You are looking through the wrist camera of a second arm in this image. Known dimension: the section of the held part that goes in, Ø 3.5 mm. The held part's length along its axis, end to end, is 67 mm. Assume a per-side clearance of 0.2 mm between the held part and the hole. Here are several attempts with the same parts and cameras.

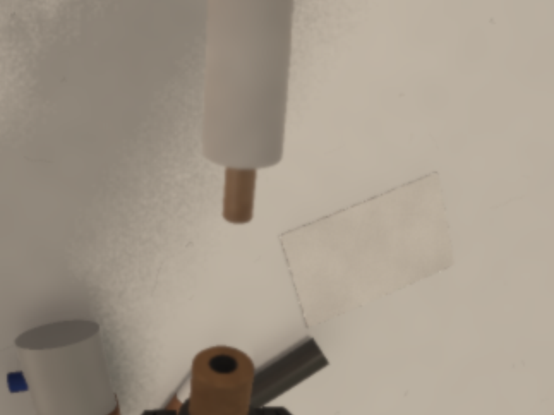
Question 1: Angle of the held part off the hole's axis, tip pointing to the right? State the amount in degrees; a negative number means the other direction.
0

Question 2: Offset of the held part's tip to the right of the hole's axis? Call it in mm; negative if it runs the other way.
0

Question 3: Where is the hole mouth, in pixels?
(223, 364)

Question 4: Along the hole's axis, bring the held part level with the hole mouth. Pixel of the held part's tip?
(223, 364)

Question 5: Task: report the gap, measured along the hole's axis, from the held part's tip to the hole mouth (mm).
23 mm

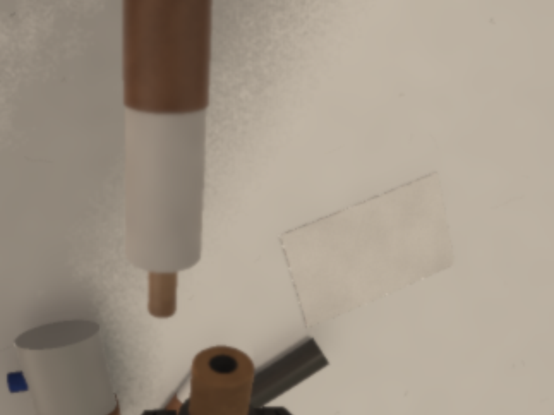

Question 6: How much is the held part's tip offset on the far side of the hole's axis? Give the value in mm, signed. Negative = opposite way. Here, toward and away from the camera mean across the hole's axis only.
-2

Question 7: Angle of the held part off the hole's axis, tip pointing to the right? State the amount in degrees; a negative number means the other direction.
0

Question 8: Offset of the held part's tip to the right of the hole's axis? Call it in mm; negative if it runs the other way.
-8

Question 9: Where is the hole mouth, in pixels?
(223, 364)

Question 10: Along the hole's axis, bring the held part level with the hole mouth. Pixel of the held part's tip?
(160, 369)

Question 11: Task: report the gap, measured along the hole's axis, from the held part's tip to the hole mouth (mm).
10 mm

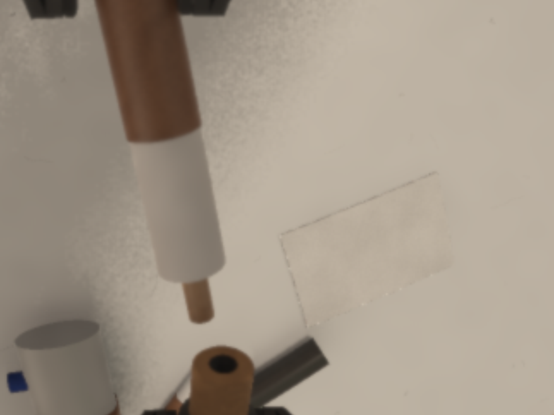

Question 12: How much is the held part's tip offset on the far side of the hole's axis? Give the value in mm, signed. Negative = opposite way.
+3

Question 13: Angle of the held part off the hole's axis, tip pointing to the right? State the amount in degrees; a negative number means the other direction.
+13

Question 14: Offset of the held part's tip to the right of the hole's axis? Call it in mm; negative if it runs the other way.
-3

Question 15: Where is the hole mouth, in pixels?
(223, 364)

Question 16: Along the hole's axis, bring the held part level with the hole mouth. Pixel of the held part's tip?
(200, 347)

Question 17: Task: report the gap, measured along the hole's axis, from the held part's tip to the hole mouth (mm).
5 mm

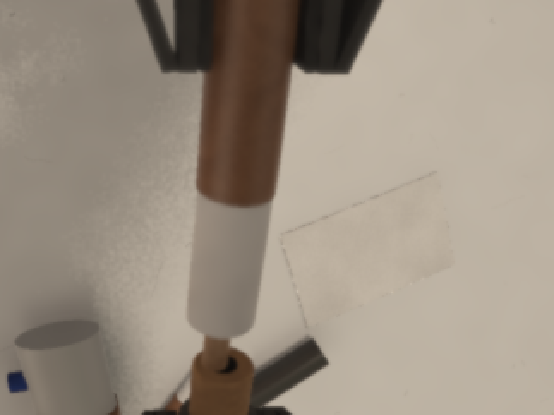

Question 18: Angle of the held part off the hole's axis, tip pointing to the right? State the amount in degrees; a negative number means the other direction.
-2

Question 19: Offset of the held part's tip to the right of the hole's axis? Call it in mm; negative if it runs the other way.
-1

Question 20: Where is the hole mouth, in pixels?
(223, 364)

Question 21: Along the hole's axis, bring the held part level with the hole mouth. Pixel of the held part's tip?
(214, 364)

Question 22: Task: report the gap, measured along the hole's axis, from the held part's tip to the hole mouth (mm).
0 mm

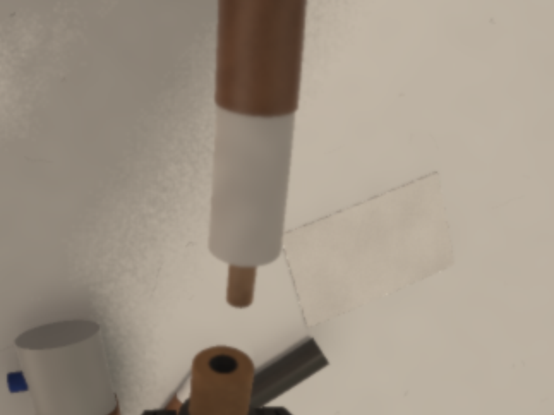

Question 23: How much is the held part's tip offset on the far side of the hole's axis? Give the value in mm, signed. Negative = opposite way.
+1

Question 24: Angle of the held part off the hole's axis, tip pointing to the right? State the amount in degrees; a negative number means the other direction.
0

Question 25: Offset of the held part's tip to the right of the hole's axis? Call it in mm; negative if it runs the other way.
+1

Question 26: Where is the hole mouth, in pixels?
(223, 364)

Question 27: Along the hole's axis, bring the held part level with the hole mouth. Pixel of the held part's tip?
(233, 358)

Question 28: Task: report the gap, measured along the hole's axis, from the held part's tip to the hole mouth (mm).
10 mm

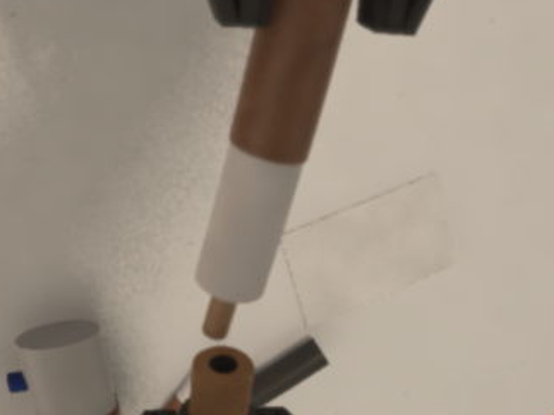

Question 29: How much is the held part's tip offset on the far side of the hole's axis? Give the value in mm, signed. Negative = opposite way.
0

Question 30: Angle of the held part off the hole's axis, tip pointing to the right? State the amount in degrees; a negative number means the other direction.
-10

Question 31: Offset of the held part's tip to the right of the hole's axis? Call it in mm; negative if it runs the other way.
-2

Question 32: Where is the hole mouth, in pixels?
(223, 364)

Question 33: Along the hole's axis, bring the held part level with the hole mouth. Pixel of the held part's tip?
(211, 362)

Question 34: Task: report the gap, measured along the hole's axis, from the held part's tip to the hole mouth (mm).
5 mm
